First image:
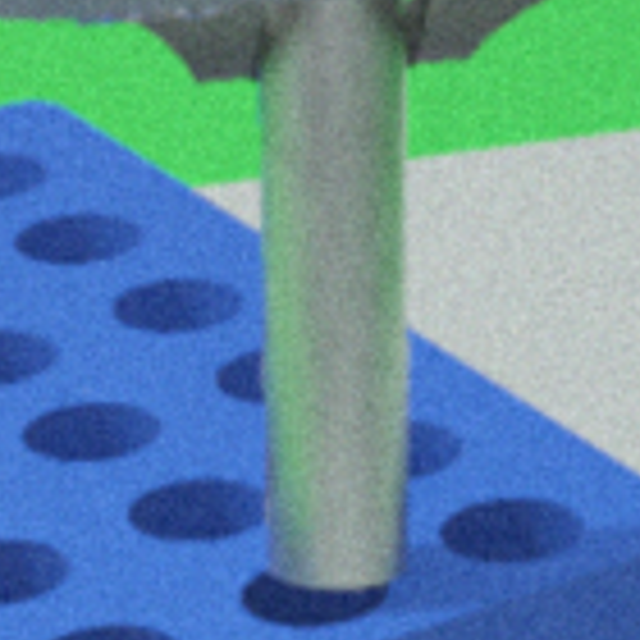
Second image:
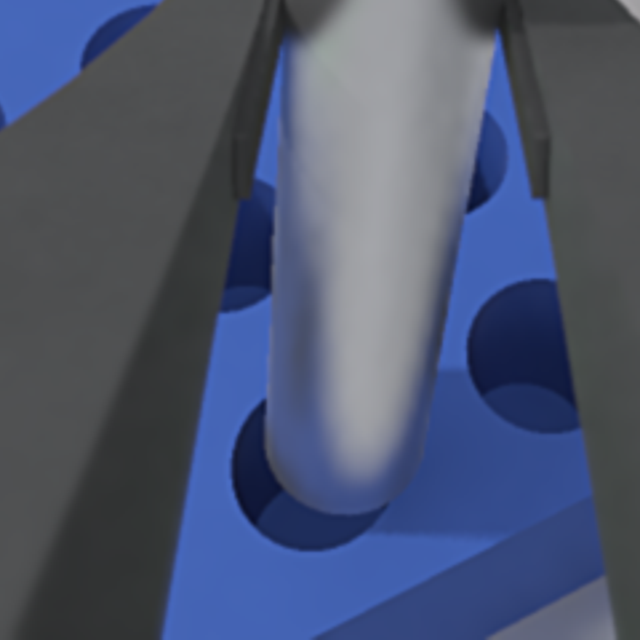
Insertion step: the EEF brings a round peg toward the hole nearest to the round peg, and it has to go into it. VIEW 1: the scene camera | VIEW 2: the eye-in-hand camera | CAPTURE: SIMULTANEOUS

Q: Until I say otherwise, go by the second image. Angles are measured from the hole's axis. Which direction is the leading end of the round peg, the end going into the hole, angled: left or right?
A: left
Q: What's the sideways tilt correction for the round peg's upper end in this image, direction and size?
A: Left, 5°
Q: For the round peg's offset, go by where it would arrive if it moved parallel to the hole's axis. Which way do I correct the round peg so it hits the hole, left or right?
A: left
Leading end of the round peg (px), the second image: (345,435)
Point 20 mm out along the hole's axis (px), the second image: (309,393)
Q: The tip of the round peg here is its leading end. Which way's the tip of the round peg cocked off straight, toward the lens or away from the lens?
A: Toward
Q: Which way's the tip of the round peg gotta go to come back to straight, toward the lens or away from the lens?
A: Away
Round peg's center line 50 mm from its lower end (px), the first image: (333,191)
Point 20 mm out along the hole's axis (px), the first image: (303,455)
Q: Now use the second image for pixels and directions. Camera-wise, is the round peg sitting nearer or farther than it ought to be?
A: farther
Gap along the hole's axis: 2.6 mm
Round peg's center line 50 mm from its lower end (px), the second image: (376,154)
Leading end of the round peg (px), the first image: (338,566)
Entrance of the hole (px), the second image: (315,461)
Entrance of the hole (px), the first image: (314,593)
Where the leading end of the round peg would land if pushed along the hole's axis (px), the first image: (339,583)
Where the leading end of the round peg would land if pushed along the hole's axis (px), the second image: (345,443)
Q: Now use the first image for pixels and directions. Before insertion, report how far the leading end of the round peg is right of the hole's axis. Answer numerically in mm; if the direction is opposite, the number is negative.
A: 3.4
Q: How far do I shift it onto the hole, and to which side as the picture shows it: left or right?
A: 3.4 mm to the left
